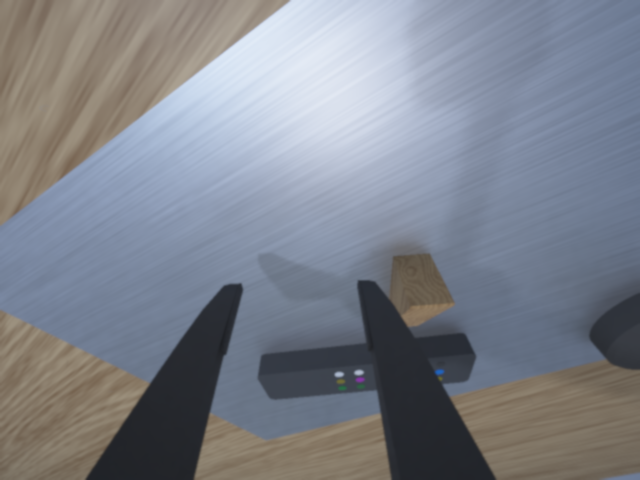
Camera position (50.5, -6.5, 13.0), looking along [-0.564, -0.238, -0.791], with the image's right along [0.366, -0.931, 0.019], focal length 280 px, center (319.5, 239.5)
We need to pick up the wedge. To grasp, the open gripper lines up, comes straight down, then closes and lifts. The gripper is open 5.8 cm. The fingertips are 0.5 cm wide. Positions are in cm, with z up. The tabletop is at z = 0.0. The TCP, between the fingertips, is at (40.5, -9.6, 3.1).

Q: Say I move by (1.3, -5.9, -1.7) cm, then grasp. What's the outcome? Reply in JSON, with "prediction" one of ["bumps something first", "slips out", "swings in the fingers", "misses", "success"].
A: {"prediction": "success"}
